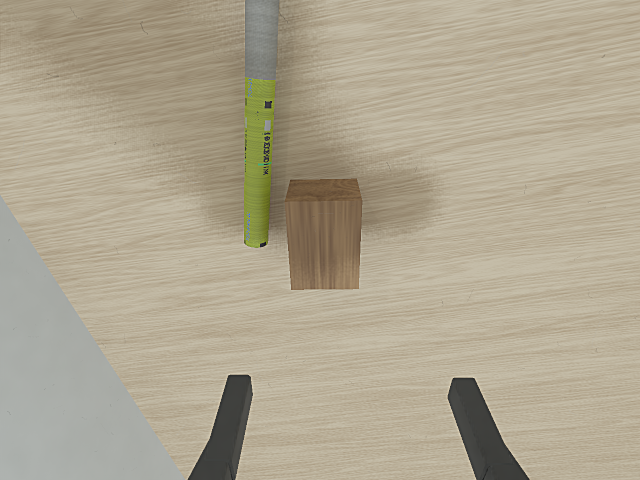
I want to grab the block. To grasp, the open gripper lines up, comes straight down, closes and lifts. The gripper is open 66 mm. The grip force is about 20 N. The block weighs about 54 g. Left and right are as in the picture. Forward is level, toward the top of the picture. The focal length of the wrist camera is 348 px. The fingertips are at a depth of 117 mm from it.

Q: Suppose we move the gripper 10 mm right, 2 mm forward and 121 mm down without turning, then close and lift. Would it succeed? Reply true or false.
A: false
